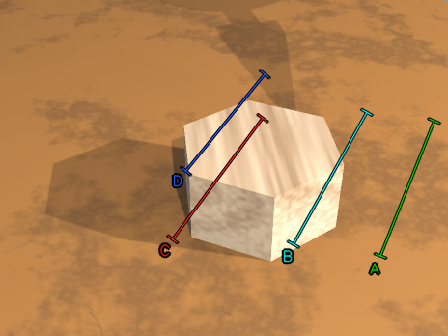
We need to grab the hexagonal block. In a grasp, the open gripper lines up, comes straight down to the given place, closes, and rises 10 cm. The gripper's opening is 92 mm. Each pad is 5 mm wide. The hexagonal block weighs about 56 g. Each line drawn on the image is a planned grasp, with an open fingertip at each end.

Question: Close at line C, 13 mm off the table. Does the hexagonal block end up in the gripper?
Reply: Yes.
